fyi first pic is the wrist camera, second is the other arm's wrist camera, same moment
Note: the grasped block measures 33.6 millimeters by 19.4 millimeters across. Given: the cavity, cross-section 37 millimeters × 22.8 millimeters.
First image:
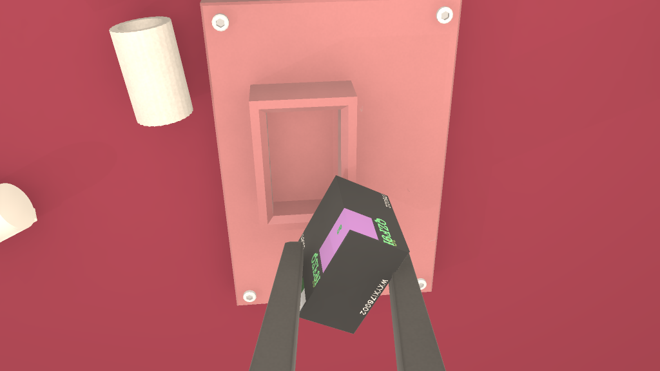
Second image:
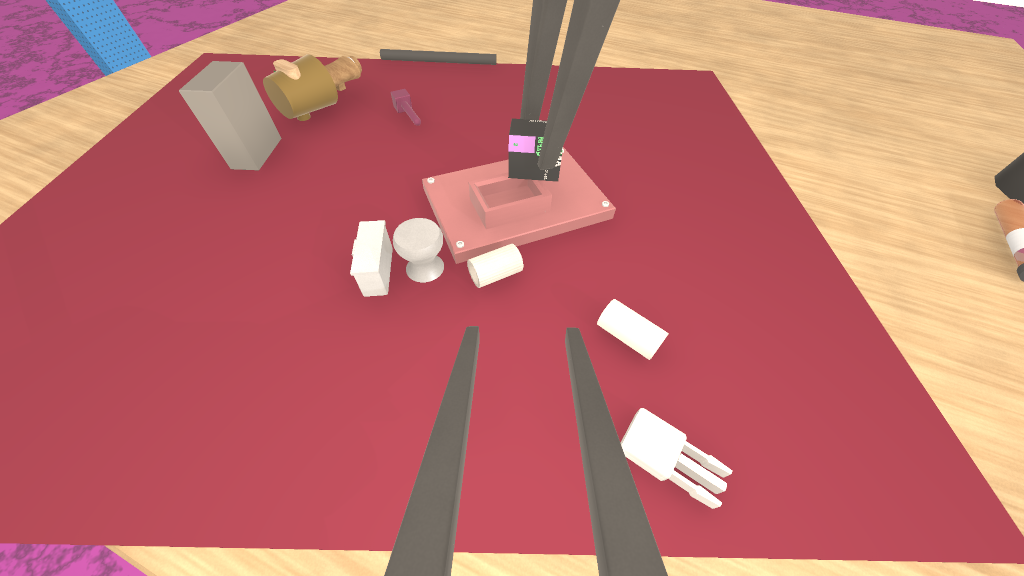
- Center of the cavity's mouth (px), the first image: (305, 168)
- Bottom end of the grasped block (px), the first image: (338, 224)
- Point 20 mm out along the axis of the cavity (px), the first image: (310, 200)
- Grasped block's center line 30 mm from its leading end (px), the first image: (351, 282)
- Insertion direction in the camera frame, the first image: [-0.09, -0.49, 0.87]
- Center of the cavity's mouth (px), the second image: (509, 188)
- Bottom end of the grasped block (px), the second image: (533, 171)
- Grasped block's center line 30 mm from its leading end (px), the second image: (537, 130)
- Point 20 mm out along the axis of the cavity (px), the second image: (510, 161)
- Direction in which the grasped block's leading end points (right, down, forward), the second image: [-0.02, 0.61, 0.79]
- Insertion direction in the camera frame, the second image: [-0.03, 0.60, 0.80]
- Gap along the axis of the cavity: 0.4 mm
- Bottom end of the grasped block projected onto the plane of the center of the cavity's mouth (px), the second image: (533, 172)
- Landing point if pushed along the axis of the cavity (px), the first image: (338, 224)
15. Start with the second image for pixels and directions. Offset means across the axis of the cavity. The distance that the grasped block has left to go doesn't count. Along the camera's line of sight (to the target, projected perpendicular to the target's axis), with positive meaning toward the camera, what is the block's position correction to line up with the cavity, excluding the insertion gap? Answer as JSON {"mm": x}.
{"mm": 18.8}
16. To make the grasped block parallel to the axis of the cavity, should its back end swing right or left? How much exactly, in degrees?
Right, 0.4°
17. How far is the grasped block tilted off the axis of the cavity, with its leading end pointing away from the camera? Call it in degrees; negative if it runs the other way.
-0.9
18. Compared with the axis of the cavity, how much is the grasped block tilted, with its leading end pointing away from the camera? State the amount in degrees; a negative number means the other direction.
-0.9
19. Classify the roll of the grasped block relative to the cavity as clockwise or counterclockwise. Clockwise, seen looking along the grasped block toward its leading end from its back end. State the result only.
Clockwise
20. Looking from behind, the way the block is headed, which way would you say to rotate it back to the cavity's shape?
Counterclockwise.
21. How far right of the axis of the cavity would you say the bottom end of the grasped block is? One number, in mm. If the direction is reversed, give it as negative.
15.5
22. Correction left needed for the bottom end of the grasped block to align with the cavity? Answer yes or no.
Yes
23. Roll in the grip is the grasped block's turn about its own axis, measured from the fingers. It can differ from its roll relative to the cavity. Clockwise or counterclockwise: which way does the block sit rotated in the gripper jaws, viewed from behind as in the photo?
Clockwise
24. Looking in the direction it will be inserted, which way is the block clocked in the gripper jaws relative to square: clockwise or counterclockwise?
Clockwise
